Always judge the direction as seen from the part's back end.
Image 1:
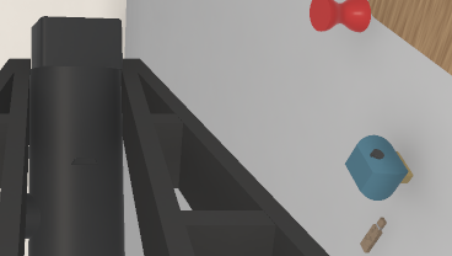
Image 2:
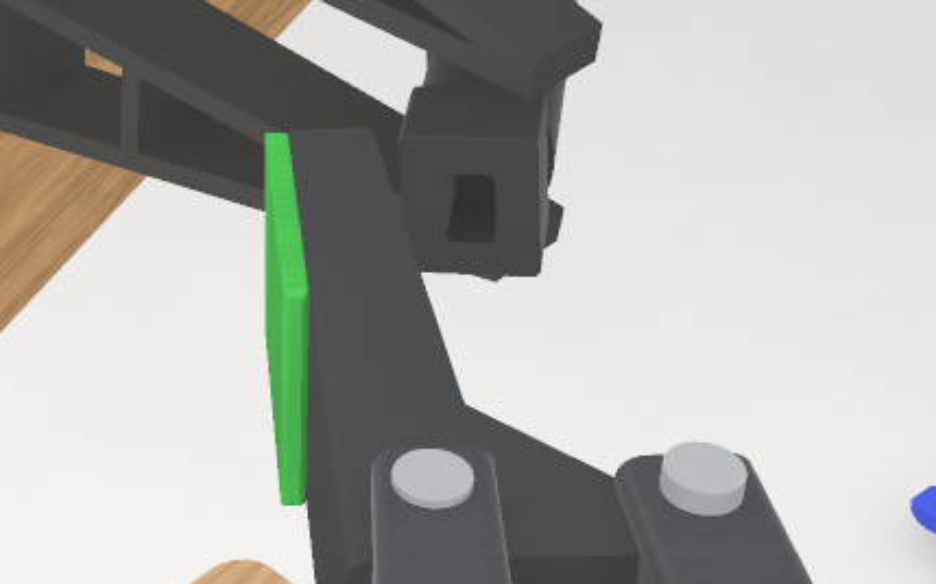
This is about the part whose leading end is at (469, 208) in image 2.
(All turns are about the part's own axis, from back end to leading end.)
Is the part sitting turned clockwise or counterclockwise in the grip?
clockwise

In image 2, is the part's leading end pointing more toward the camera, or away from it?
toward
